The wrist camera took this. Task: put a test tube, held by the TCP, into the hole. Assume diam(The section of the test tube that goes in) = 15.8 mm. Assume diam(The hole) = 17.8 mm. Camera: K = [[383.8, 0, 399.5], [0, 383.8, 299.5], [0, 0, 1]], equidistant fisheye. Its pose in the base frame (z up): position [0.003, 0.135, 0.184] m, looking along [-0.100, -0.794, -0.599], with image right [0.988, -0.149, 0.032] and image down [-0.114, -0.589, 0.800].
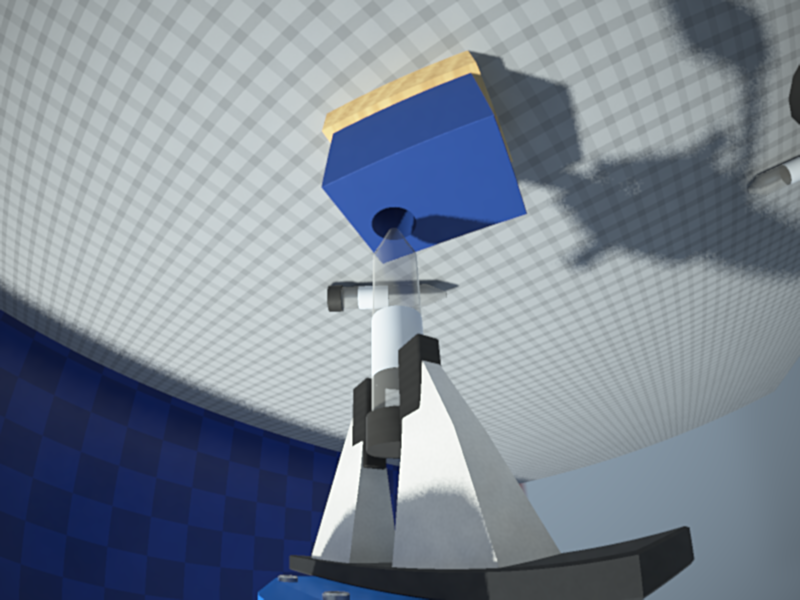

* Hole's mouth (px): (393, 224)
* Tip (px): (394, 231)
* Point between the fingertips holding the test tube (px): (390, 366)
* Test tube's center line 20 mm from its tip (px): (395, 270)
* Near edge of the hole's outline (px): (393, 206)
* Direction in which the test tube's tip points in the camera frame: [-0.03, -0.80, 0.60]
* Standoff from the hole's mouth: 3.8 mm
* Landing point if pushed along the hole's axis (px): (394, 225)
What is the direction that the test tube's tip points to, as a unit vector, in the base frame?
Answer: [0.00, 0.00, -1.00]
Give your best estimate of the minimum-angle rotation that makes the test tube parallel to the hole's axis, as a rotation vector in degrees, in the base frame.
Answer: [0, 0, 0]
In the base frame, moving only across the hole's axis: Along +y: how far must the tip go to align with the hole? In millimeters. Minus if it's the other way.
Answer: 0.5
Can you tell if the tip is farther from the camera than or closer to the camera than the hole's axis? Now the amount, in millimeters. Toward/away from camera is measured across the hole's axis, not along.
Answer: 0.5 mm farther
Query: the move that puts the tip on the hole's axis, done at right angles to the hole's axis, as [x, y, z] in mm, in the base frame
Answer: [0.0, 0.5, 0.0]
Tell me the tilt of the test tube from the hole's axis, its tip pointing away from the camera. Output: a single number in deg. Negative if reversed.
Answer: 0
